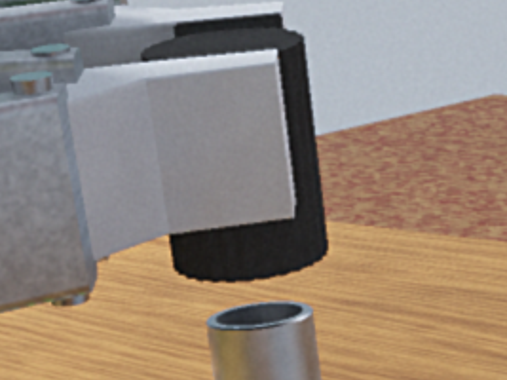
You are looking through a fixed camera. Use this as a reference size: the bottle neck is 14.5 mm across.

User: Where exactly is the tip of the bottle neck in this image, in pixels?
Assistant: x=259, y=314
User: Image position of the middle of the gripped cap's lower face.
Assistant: x=251, y=257
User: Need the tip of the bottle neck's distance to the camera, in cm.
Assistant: 25.3 cm
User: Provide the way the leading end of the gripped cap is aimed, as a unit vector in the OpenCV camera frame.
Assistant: [0.08, 0.91, 0.41]
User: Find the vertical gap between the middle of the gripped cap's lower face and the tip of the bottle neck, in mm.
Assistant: 8.4 mm
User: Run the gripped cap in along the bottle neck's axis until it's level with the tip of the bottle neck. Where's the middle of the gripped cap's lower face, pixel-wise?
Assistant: x=259, y=319
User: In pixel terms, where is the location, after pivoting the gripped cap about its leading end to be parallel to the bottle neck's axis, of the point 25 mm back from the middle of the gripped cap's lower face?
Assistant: x=225, y=64
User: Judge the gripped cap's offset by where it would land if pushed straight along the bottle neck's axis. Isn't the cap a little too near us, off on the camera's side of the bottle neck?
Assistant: Yes
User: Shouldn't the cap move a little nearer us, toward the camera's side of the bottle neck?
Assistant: No
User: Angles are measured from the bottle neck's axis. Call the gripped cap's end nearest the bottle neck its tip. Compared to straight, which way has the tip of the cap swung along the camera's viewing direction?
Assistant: Away from the camera
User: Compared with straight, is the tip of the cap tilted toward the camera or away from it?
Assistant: The tip is tilted 5.5° away from the camera.
